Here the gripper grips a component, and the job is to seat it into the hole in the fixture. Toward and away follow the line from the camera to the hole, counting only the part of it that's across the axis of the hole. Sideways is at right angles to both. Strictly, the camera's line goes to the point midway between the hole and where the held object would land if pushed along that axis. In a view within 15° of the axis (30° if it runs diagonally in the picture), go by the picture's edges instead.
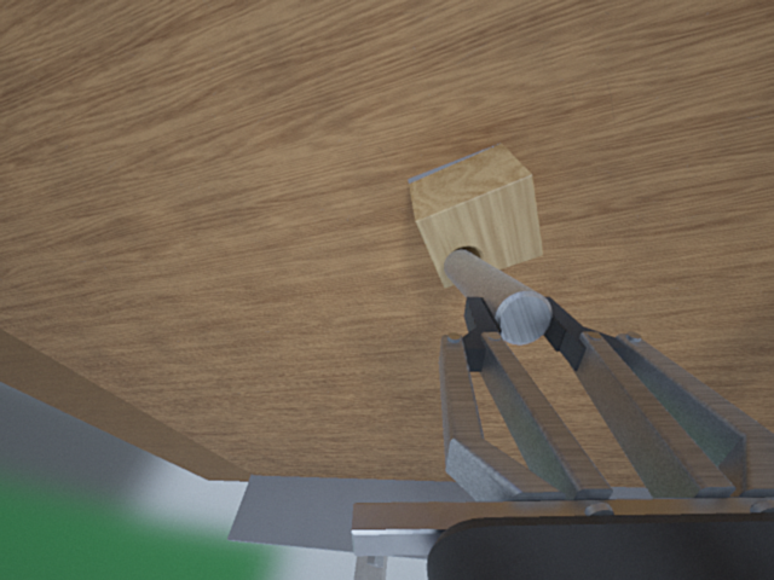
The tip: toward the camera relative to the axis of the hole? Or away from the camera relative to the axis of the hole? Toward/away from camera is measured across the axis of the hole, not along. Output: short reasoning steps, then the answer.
Tip at [459, 265], hole at [465, 261]
Gap along the axis ≈ 6.4 mm
Pushed straight in, it lands at [457, 260]
Its miss has a component of 3.0 px toward the camera
Scale that way ≈ 1.01 px/mm
Offset = 3.0 / 1.01 = 3.0 mm
Answer: Toward
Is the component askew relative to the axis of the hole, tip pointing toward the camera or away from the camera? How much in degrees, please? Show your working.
Tip at [459, 265]
50 mm back along its center line: [479, 282]
If it were straight, that would be at [473, 311]
The difference has a component of 21.1 px toward the camera
At about 1.13 px/mm, that's 21.1 / 1.13 = 18.7 mm
Its back end leans asin(18.7 / 50) = 22° that way, so its tip points away from the camera
Answer: Away, 22 degrees
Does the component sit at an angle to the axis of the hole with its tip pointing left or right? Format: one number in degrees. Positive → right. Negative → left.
-10
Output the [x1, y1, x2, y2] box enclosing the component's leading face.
[445, 251, 472, 278]
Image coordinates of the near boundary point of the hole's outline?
[461, 248]
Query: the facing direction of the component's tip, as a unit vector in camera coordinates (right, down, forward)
[-0.03, -0.29, 0.96]
